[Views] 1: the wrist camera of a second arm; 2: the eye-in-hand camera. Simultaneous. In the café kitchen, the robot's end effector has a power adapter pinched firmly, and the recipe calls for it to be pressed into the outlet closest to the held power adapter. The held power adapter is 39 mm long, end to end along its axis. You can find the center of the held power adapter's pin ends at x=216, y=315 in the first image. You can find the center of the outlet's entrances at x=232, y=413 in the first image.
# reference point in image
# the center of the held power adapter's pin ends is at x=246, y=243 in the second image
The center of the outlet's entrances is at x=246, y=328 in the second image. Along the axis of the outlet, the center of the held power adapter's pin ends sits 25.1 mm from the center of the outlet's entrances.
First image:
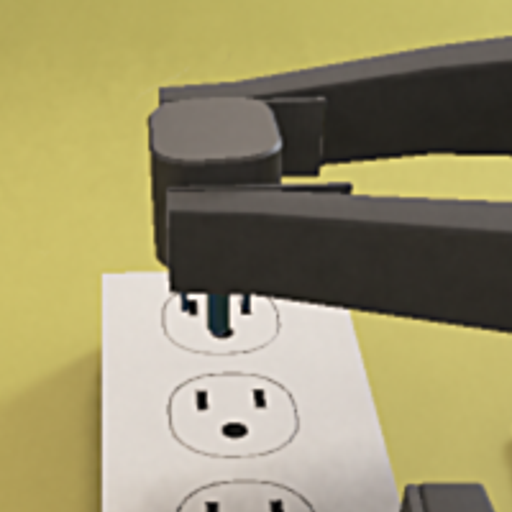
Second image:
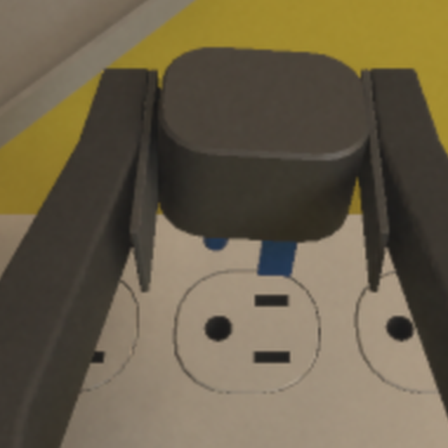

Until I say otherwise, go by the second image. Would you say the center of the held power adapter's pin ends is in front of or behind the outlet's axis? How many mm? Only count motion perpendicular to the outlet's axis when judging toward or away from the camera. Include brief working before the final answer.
The second image: bottom at x=246, y=243, outlet at x=246, y=328
The first image: bottom at x=216, y=315, outlet at x=232, y=413
Let g be the gap along the axis, d the offset away from the second image's camera, and s the offset to the right in the second image
s ≈ 0.2 mm
In the second image it looks 15.4 mm out along the axis: 0.47 g + 0.88 d = 15.4
In the first image it looks 19.8 mm out along the axis: 0.8 g - 0.08 d + 0.6 s = 19.8
Solving: g = 25.0 mm, d = 4.1 mm
Answer: 4.1 mm behind
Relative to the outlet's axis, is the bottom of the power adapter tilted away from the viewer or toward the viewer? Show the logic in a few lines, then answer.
Bottom at x=246, y=243
30 mm back along its center line: x=260, y=137
If it were straight, that would be at x=244, y=141
The difference has a component of 4.6 px away from the viewer
At about 4.66 px/mm, that's 4.6 / 4.66 = 1.0 mm
Its back end leans asin(1.0 / 30) = 2° that way, so its bottom points toward the viewer
Answer: toward
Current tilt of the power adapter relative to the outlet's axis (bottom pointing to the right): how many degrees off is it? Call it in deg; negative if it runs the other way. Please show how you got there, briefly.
Bottom at x=246, y=243
30 mm back along its center line: x=260, y=137
If it were straight, that would be at x=244, y=141
The difference has a component of 15.8 px to the right
At about 6.06 px/mm, that's 15.8 / 6.06 = 2.6 mm
Its back end leans asin(2.6 / 30) = 5° that way, so its bottom points to the left
Answer: -5
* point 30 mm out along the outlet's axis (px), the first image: x=237, y=294
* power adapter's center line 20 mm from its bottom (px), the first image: x=214, y=224
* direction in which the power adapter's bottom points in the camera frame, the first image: [0.06, 0.81, 0.58]
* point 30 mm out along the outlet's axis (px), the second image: x=245, y=247
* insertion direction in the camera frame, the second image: [0.00, 0.70, 0.71]
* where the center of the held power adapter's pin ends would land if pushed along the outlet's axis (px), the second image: x=247, y=310
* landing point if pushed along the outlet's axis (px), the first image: x=213, y=413
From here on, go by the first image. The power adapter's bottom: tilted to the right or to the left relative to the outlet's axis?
right
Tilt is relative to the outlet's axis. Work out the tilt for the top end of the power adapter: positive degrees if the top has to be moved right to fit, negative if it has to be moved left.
+2°
